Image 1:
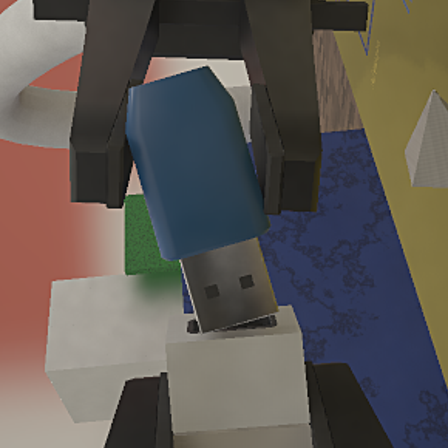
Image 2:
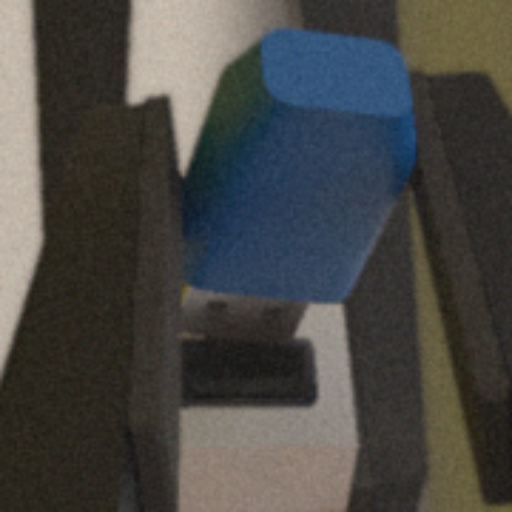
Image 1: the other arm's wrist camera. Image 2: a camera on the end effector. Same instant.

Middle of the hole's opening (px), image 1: (231, 323)
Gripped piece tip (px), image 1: (239, 319)
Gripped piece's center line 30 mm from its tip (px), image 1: (183, 126)
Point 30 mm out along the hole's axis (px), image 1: (213, 131)
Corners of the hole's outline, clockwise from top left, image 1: (192, 321), (269, 315), (272, 325), (192, 331)
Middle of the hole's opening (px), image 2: (244, 372)
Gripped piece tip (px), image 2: (229, 316)
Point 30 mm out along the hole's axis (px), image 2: (260, 183)
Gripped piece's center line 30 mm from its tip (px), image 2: (311, 129)
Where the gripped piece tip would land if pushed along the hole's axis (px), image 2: (229, 326)
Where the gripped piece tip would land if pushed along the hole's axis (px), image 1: (240, 332)
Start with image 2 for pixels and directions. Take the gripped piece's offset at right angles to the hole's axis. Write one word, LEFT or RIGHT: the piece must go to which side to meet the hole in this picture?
RIGHT
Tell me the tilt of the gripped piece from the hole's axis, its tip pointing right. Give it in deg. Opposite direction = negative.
-11
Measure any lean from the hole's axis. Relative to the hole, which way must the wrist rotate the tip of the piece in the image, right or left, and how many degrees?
Right, 11 degrees
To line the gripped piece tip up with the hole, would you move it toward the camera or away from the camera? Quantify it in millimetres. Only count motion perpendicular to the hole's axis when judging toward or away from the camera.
Toward, 4.0 mm
